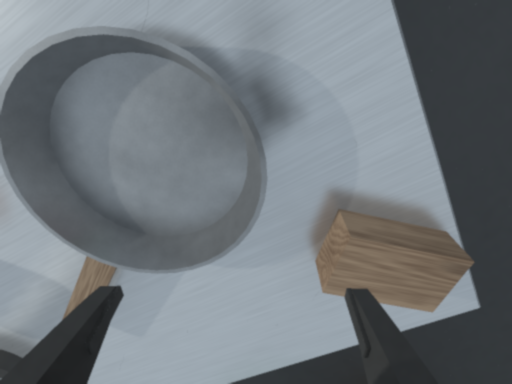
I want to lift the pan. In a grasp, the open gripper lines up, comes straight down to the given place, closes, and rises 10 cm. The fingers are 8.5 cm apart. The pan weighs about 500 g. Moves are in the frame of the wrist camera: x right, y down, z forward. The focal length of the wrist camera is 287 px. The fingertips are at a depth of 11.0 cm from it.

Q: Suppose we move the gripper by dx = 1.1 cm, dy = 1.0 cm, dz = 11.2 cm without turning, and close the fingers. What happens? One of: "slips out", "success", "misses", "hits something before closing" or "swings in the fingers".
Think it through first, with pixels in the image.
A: Open fingertips: [204, 253] and [314, 254]
Their height above the table: 2.0 cm
Way in: a finger hits the pan at [199, 266].
Answer: hits something before closing

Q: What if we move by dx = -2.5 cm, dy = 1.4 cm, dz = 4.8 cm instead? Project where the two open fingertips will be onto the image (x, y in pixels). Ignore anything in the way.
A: [117, 285] and [271, 286]

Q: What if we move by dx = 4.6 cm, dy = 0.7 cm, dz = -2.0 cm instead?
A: [239, 334] and [511, 337]
